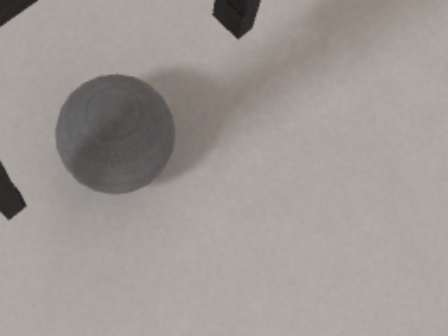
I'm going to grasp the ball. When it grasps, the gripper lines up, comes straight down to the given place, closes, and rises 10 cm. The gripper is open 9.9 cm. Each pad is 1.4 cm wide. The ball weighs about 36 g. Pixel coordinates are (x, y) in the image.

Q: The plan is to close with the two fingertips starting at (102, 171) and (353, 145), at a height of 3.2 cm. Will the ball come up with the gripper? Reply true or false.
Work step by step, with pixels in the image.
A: Way in: a finger hits the ball at (98, 143).
Answer: false
